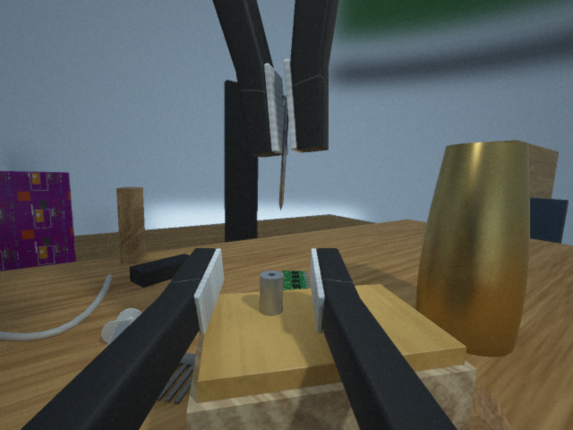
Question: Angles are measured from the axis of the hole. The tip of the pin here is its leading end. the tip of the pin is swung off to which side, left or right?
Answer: left

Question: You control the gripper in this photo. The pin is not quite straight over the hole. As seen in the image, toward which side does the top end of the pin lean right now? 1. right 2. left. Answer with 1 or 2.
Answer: 1

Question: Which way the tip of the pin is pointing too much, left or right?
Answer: It points too much to the left.

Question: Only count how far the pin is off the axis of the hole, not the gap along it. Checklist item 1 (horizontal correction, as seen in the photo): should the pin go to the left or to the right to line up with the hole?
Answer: Left

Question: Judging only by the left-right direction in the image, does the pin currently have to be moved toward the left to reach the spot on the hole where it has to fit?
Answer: Yes
